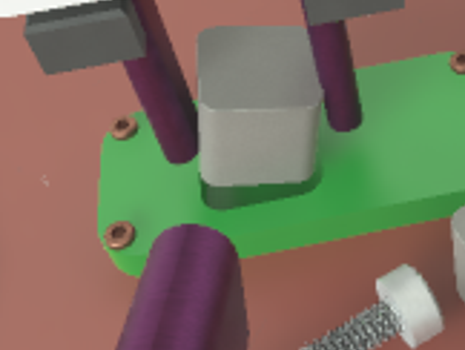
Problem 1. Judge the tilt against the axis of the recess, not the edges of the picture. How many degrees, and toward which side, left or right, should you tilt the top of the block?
13 degrees, left
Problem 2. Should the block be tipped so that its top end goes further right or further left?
left
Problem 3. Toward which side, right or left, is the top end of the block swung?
right
